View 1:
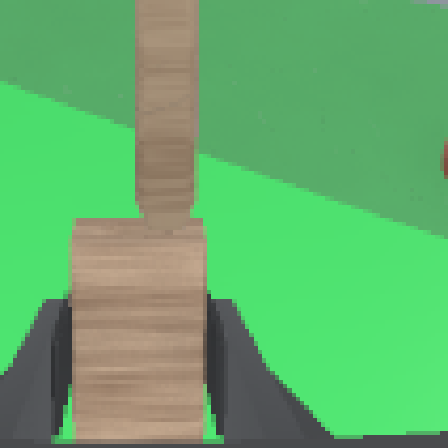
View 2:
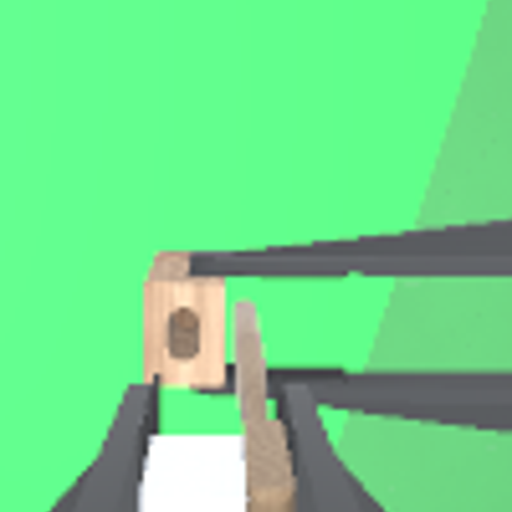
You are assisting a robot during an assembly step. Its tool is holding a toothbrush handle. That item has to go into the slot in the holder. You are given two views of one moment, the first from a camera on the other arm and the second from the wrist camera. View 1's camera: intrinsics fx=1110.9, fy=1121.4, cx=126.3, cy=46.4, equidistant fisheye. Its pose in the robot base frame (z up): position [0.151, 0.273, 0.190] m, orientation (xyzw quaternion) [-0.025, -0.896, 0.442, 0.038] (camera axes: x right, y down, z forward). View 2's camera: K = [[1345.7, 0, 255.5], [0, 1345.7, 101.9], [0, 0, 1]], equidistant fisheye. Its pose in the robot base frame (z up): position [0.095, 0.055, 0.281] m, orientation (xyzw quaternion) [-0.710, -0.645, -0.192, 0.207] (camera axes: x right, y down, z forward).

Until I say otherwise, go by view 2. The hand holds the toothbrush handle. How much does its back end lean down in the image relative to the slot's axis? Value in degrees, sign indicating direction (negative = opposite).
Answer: 0
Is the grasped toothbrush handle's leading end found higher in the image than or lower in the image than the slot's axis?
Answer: higher
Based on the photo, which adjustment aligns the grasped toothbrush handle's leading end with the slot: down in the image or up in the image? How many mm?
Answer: down, 3 mm
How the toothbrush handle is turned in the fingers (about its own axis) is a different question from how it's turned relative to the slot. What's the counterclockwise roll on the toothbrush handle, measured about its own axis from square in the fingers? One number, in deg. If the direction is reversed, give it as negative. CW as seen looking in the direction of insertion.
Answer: 0
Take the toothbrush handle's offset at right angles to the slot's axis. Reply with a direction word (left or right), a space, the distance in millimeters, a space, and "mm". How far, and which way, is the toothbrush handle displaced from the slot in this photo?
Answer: right 11 mm
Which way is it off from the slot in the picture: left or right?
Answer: Right
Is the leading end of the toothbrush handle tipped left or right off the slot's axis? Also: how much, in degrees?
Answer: 0 degrees
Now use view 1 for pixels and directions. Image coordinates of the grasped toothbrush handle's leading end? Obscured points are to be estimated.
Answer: x=165, y=228
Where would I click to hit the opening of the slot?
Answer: x=138, y=230
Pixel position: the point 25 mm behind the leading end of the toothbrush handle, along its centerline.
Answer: x=166, y=33
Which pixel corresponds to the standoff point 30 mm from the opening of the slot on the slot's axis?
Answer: x=138, y=12
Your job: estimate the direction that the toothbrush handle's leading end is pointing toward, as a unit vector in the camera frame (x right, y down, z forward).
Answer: [0.00, 0.99, 0.11]
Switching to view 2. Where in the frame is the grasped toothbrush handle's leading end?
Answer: x=244, y=318
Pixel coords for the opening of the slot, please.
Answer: x=183, y=334
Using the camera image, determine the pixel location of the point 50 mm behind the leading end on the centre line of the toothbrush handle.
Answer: x=250, y=378
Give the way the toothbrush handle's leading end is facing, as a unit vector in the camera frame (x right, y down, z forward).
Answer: [-0.03, 0.00, 1.00]
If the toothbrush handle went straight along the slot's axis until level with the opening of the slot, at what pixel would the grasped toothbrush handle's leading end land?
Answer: x=243, y=315
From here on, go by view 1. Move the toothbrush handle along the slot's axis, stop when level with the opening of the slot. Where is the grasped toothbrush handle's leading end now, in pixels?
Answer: x=165, y=251
